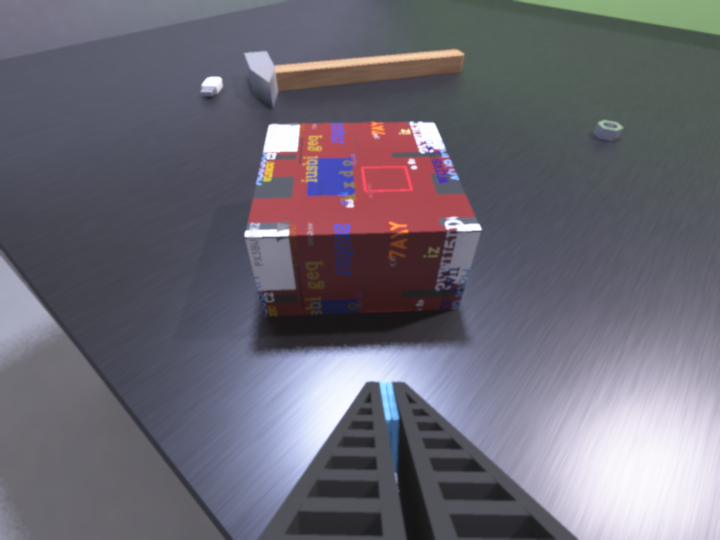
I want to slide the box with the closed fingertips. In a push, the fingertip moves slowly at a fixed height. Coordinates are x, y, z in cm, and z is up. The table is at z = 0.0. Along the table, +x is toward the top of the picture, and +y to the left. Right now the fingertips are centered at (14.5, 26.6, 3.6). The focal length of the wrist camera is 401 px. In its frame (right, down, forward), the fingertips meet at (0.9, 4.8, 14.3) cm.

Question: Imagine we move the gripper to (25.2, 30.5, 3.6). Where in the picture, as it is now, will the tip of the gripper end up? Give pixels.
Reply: (305, 220)

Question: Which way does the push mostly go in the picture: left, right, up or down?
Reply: up

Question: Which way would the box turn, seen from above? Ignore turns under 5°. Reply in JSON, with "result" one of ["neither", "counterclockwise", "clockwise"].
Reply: {"result": "clockwise"}

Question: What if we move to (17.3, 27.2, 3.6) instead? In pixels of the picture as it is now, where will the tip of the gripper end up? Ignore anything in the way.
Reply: (369, 338)

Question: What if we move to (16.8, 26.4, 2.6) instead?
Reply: (387, 362)

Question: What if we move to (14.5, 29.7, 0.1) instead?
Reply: (306, 444)

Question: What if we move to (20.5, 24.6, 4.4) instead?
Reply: (426, 269)

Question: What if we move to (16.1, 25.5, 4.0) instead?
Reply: (412, 359)
